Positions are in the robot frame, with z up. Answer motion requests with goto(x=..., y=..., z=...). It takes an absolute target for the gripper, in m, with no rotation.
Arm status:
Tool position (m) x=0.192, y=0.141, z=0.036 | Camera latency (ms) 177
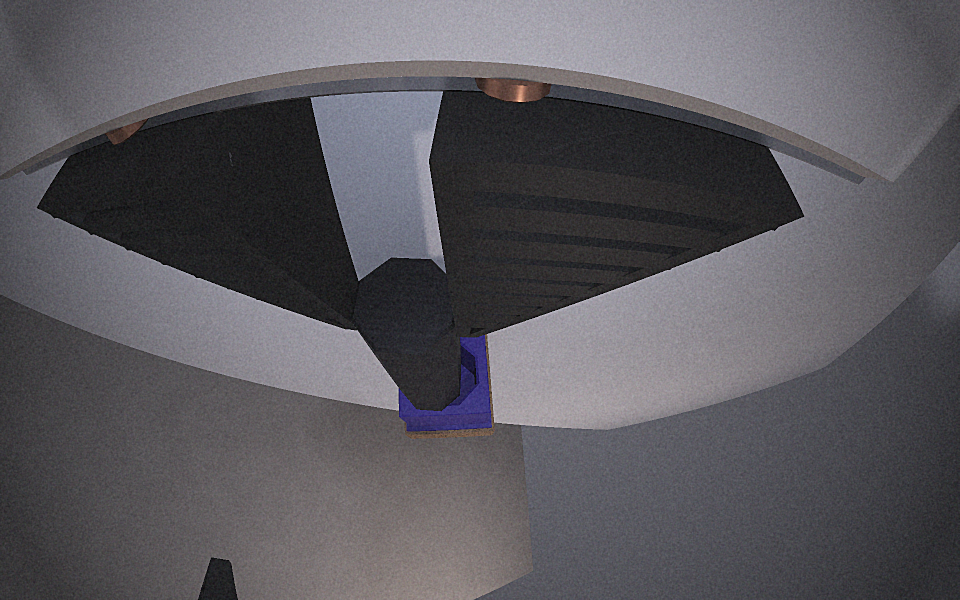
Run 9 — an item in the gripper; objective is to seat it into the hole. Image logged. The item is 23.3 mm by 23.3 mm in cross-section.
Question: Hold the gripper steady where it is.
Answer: goto(x=0.192, y=0.141, z=0.036)
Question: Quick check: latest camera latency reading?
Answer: 177 ms
